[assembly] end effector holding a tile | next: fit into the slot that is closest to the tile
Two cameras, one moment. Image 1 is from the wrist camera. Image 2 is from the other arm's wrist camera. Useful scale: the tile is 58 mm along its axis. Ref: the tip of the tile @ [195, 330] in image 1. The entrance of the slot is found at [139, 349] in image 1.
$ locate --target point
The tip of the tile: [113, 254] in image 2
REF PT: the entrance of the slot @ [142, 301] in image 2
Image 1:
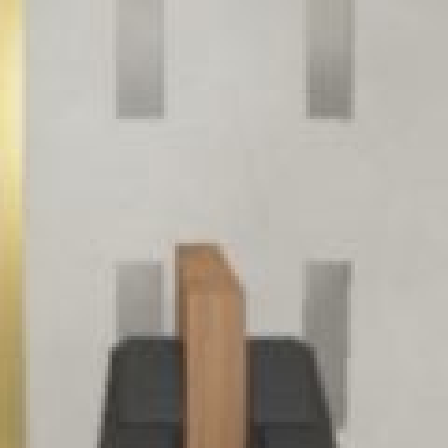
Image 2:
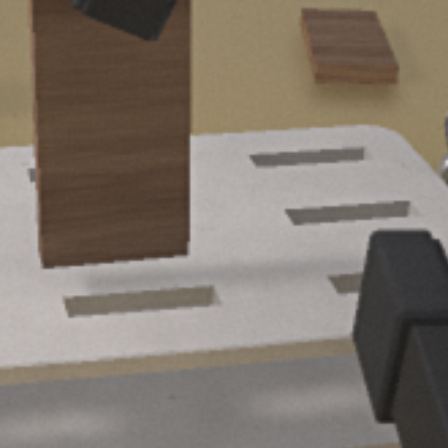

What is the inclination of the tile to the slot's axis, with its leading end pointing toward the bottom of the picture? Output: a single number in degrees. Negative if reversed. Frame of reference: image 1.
1
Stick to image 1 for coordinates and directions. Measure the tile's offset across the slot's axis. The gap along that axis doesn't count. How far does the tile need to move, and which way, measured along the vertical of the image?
3.7 mm toward the bottom
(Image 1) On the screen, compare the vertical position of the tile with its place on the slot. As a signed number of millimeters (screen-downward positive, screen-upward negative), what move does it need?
+3.7 mm
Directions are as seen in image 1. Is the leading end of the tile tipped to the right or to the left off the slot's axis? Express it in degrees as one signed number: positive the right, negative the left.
1
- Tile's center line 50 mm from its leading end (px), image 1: [212, 404]
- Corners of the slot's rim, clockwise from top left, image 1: [116, 260], [163, 260], [163, 435], [116, 435]
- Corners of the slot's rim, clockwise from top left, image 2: [62, 297], [213, 285], [222, 304], [68, 317]
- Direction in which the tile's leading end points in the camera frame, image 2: [0.04, 0.90, 0.43]
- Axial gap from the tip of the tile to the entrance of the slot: 5.1 mm
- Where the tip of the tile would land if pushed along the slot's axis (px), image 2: [113, 280]
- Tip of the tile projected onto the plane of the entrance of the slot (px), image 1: [194, 324]
